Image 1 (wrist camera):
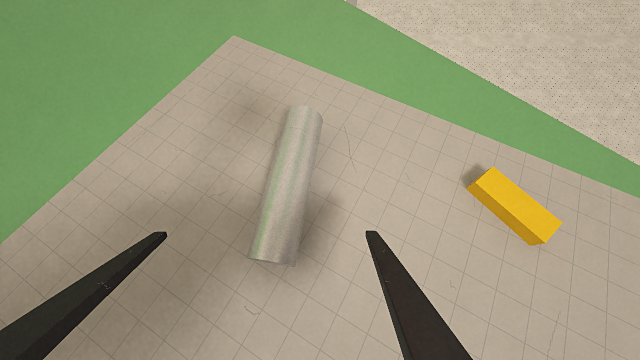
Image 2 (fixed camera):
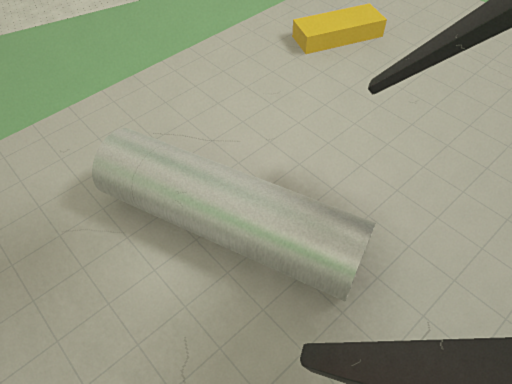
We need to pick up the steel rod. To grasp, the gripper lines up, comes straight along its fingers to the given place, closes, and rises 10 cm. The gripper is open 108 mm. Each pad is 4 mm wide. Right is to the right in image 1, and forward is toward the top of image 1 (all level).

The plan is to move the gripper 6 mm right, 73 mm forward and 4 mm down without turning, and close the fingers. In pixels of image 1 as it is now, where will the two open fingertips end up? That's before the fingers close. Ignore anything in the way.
[208, 128] and [364, 127]

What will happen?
The fingers miss it, and close on air.

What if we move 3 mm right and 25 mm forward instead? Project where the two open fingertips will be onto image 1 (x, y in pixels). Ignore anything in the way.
[184, 190] and [367, 190]

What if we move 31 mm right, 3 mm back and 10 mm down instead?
[229, 242] and [415, 241]
